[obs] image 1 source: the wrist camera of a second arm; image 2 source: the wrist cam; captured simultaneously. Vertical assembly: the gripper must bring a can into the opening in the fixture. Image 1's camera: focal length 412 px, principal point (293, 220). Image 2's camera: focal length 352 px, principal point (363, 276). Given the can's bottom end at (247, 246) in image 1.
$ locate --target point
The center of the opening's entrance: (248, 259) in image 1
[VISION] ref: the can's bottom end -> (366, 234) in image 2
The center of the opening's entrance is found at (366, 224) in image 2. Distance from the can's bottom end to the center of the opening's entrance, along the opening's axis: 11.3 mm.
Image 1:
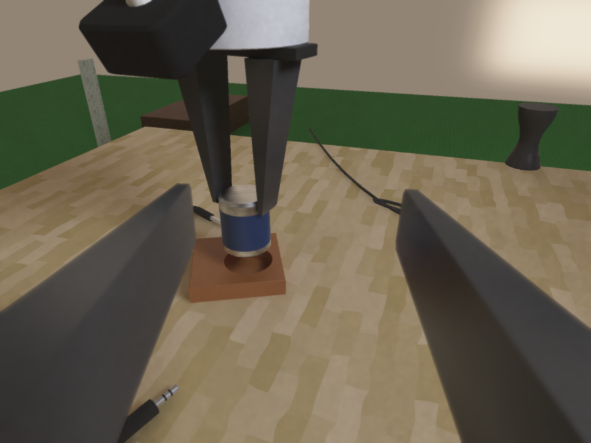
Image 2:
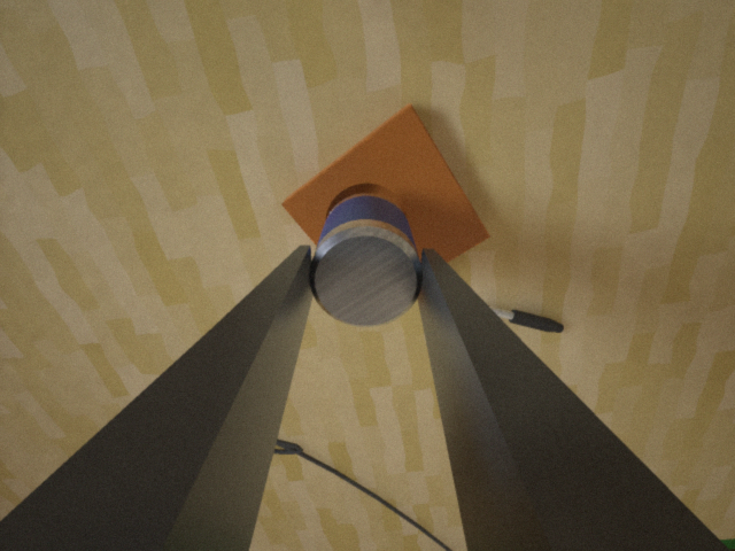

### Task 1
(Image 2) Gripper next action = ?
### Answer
It's lined up and straight, so slide it straight in.
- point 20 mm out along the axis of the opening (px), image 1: (246, 235)
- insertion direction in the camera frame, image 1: [0.00, 0.88, 0.48]
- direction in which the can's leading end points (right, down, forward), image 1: [0.00, 0.87, 0.48]
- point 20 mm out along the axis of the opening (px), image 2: (366, 242)
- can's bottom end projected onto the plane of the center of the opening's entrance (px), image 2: (367, 224)
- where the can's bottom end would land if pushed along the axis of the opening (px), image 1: (248, 259)

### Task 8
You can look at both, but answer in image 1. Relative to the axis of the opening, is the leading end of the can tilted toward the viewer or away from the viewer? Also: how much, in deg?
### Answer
0°
